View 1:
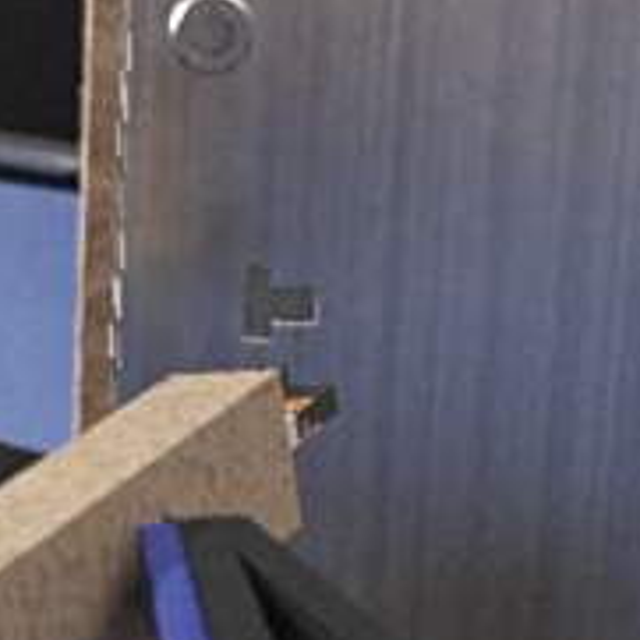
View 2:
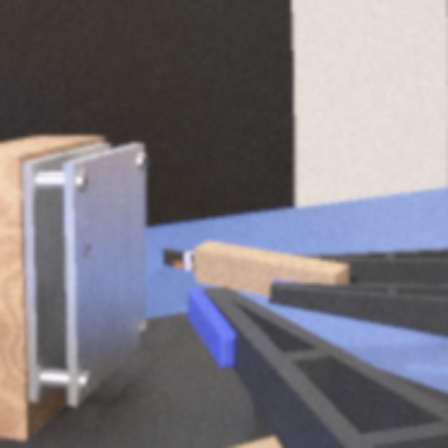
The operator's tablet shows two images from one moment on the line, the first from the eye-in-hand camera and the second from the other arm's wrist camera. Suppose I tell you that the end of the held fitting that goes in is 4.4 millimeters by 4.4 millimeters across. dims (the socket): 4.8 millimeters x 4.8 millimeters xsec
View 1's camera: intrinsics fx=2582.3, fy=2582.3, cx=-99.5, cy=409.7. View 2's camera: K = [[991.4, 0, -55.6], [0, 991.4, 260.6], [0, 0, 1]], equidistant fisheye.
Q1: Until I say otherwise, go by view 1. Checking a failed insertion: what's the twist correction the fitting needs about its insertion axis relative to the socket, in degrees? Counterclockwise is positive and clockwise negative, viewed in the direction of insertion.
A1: -11°

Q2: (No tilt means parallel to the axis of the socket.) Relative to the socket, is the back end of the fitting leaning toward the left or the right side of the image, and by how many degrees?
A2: Toward the left side, 24 degrees

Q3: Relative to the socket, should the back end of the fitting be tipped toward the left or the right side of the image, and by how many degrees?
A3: Toward the right side, 24 degrees

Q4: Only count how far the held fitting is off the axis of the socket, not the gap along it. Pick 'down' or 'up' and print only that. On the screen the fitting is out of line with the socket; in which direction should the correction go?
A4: up

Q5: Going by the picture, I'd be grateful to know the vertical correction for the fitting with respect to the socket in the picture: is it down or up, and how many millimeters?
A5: Up, 0.8 mm
